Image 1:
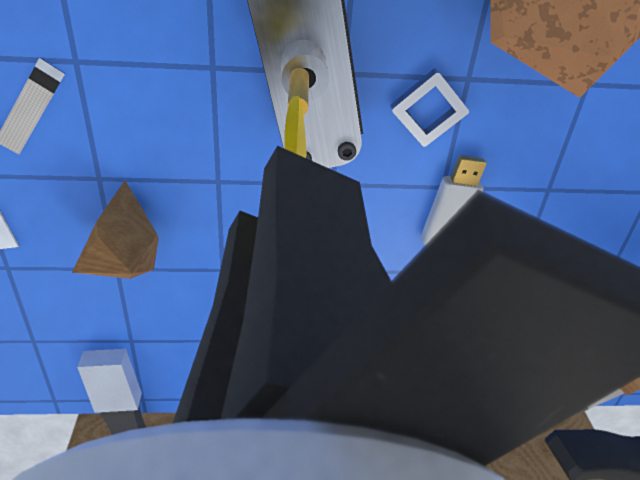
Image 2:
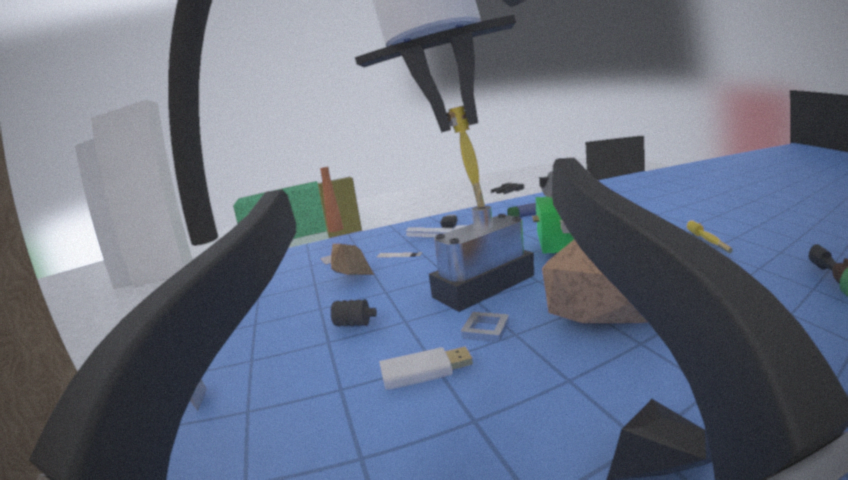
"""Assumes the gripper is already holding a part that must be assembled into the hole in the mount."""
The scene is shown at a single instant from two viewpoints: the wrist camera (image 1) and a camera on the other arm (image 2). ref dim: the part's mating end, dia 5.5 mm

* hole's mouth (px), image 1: [305, 78]
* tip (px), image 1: [299, 76]
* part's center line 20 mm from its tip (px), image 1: [297, 112]
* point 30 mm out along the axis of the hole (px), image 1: [310, 122]
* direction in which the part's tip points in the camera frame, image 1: [0.00, -0.69, 0.72]
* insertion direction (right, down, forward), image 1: [-0.07, -0.60, 0.80]
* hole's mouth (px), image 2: [481, 207]
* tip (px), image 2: [481, 206]
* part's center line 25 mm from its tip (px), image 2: [472, 171]
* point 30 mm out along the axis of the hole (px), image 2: [477, 165]
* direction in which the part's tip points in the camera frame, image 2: [0.27, 0.92, 0.29]
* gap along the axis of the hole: 0.7 mm
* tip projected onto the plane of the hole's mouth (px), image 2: [481, 207]
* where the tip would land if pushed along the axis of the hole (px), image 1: [299, 75]

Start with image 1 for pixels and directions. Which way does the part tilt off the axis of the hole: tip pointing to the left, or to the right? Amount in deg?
4° right

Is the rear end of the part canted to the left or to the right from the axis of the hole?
left

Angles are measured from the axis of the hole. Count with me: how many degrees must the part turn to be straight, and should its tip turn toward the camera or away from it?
7 degrees, away from the camera.

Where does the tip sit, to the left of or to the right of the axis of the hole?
left

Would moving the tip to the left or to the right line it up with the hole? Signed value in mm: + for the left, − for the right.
-1.6

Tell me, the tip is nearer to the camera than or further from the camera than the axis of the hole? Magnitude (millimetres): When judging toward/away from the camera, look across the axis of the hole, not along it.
1.1 mm nearer

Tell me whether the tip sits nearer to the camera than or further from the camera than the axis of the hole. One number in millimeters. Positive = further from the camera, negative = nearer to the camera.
-1.1
